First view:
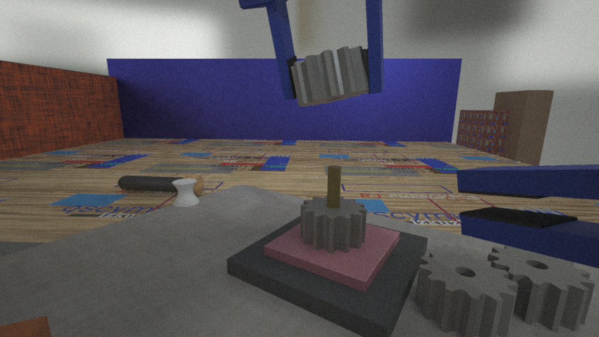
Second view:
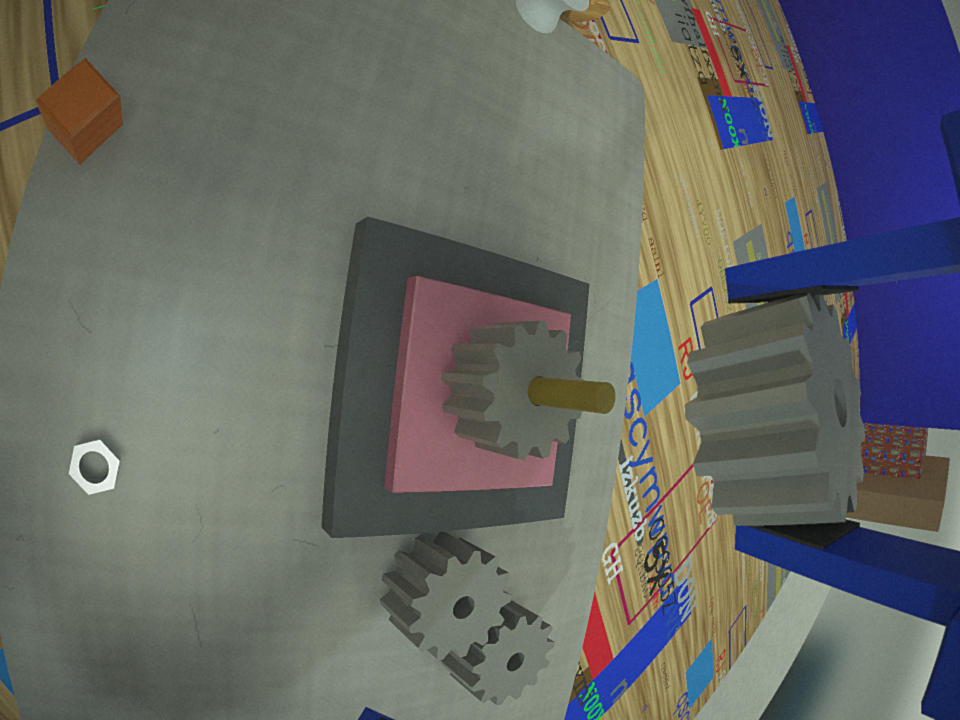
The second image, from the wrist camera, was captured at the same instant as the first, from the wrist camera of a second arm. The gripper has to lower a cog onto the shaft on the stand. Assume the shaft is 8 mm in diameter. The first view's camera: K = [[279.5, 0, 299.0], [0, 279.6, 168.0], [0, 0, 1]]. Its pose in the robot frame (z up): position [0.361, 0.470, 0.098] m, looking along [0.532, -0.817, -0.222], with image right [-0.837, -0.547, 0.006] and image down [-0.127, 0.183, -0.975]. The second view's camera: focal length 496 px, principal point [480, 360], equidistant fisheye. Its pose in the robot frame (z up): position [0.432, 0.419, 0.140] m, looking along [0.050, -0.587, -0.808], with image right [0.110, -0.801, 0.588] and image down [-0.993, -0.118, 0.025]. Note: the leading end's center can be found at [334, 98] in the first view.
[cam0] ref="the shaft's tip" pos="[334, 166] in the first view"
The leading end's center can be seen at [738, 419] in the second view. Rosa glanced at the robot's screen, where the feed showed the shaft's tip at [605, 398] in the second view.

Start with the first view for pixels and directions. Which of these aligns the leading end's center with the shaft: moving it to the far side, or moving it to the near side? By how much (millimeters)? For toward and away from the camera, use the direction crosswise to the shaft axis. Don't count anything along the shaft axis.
far side, 6.1 mm

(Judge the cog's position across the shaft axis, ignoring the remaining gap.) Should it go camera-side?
No.

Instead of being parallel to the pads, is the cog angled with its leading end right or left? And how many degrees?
right, 9°

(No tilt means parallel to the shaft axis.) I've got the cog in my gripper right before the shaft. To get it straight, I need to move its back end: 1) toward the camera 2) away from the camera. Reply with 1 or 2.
1

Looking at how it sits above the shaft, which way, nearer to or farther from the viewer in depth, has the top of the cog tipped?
Away from the viewer

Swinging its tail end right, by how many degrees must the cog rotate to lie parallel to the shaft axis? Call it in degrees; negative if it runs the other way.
12
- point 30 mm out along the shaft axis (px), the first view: [336, 115]
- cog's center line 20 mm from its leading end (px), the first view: [328, 61]
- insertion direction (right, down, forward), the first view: [-0.01, 0.98, 0.22]
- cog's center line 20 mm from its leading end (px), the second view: [835, 403]
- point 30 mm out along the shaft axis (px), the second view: [712, 408]
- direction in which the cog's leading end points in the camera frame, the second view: [-0.56, 0.20, 0.80]
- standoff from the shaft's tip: 39.1 mm
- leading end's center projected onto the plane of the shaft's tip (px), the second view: [589, 403]
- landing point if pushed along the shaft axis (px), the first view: [332, 168]

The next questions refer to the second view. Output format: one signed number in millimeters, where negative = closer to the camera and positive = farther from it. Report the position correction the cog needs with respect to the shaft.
6.0
